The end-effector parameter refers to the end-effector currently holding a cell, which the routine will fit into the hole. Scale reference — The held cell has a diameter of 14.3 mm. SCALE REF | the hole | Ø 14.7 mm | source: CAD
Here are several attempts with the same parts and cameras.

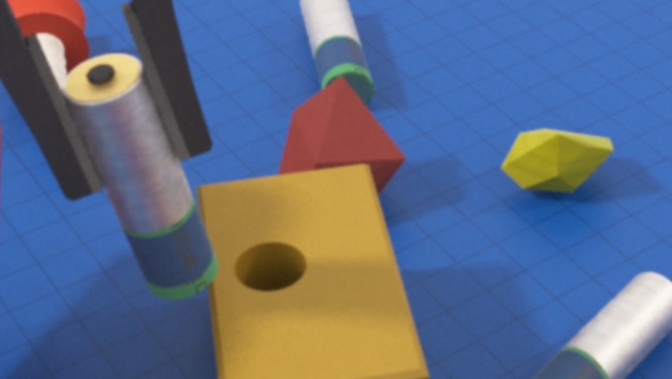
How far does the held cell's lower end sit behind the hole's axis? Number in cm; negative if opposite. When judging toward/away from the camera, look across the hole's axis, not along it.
-0.29

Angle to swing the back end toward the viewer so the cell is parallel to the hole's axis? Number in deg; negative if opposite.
-0.2

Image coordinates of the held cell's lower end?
(183, 274)

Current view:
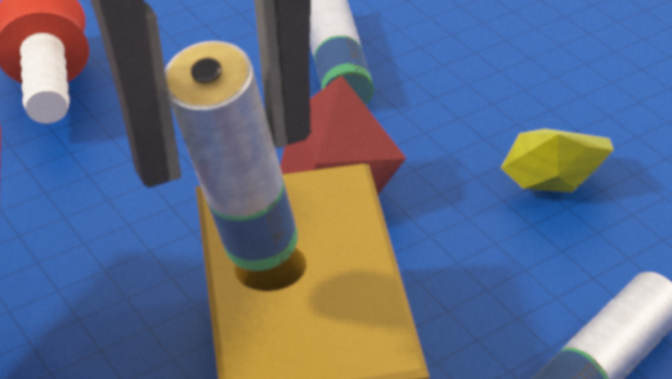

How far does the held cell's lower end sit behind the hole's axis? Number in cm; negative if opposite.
-0.90

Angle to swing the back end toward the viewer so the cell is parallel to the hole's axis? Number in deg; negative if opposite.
-14.2

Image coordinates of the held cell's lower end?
(261, 239)

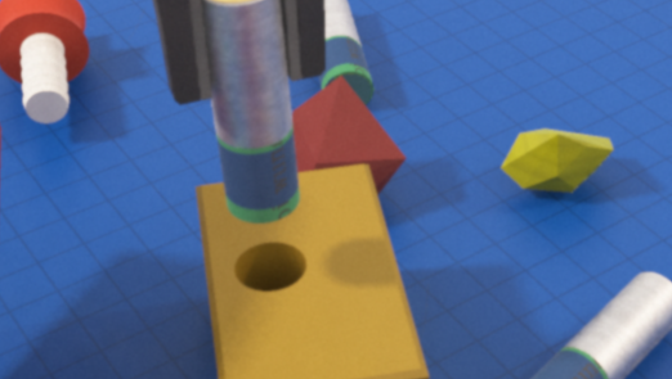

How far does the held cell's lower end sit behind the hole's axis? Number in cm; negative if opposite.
0.01

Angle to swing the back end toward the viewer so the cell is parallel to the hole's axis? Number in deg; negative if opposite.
0.0

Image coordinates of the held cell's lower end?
(263, 200)

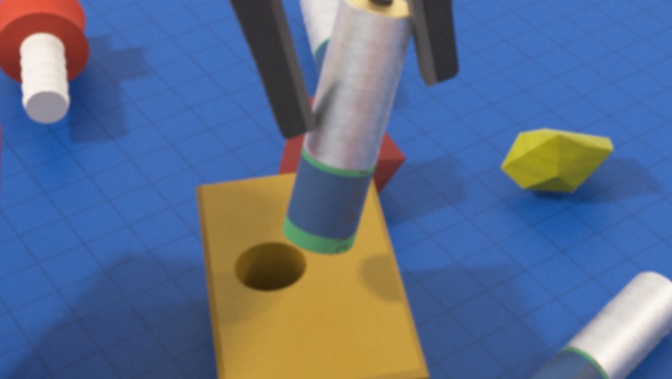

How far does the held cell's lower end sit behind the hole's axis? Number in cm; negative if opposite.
-0.61

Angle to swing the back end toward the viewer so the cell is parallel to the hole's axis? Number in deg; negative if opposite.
12.5

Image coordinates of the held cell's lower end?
(318, 237)

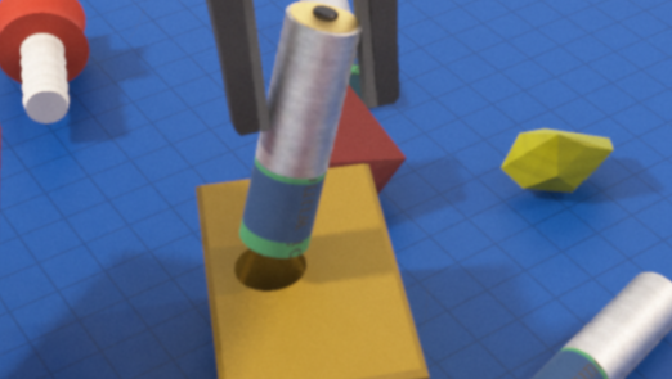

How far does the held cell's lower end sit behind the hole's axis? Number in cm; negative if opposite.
0.10

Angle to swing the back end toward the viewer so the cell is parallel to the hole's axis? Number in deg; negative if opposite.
8.8

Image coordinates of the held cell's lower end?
(274, 239)

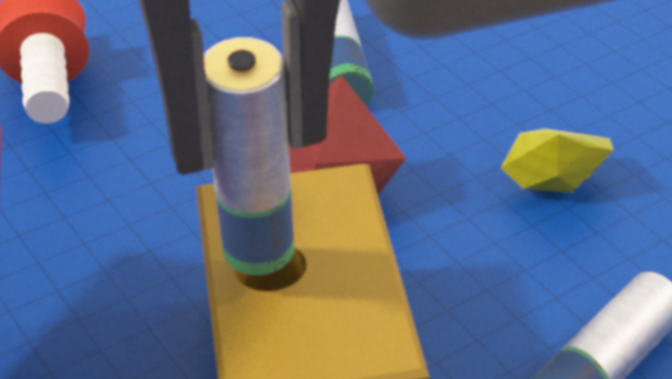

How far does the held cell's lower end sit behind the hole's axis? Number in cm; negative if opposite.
-0.18

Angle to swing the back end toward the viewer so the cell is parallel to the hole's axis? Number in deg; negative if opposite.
-7.5

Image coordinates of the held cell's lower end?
(258, 248)

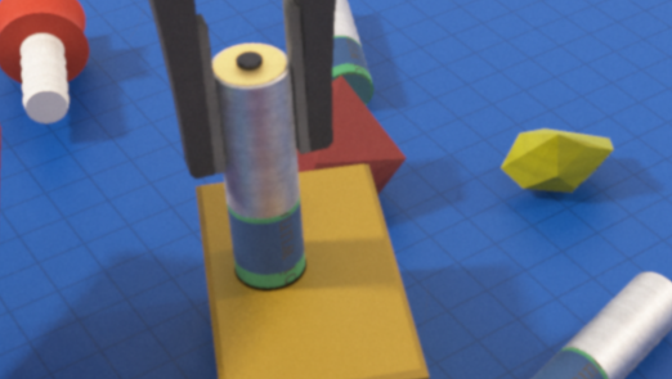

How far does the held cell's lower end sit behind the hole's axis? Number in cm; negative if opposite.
0.00

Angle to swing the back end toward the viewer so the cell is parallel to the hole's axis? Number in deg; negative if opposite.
0.0

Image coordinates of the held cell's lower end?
(270, 264)

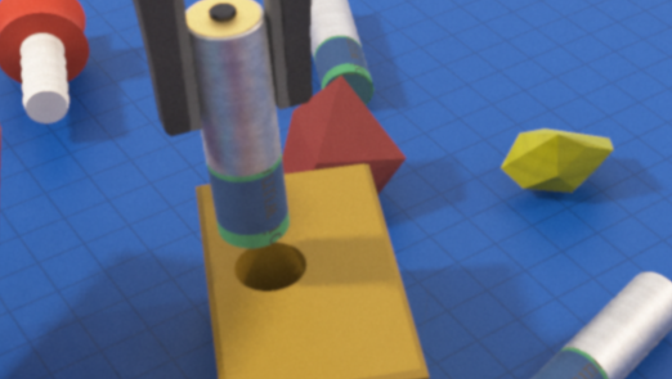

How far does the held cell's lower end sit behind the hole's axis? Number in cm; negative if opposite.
0.10

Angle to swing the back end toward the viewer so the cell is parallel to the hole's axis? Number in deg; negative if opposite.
-0.3

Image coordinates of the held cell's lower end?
(254, 225)
